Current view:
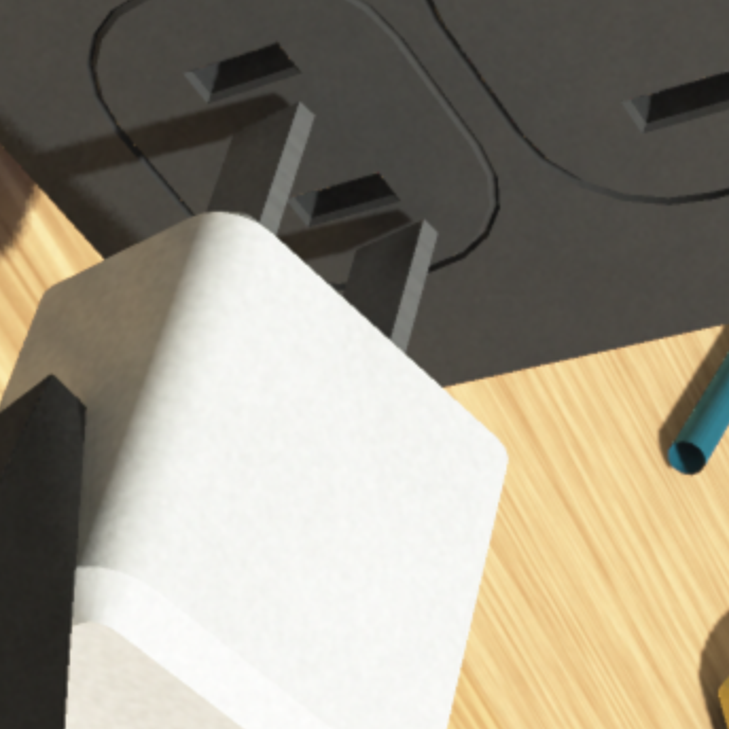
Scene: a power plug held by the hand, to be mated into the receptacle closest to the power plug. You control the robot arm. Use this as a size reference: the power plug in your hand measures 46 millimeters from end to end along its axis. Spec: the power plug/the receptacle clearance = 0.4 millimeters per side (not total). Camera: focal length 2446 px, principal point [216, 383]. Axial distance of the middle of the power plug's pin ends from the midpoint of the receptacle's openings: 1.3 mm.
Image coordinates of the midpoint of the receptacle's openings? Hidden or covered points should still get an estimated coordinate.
[293, 137]
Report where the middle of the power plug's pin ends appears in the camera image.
[337, 180]
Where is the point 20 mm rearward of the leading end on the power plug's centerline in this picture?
[266, 407]
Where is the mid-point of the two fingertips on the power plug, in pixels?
[216, 577]
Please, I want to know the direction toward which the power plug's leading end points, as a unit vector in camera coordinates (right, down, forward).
[0.25, -0.76, 0.60]
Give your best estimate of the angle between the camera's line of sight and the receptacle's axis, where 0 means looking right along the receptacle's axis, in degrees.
47.3
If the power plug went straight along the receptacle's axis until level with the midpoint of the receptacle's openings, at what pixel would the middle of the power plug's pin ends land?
[341, 167]
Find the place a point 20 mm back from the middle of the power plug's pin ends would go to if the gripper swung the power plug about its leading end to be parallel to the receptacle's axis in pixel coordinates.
[266, 407]
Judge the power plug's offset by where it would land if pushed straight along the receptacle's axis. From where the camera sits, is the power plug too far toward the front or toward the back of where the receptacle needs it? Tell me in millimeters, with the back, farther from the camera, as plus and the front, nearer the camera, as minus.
+1.3 mm
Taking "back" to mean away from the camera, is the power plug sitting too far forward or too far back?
too far back
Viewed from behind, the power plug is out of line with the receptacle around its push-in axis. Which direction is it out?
Counterclockwise
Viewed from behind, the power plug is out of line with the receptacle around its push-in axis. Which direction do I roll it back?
Clockwise
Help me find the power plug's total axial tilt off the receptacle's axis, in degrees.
0.0
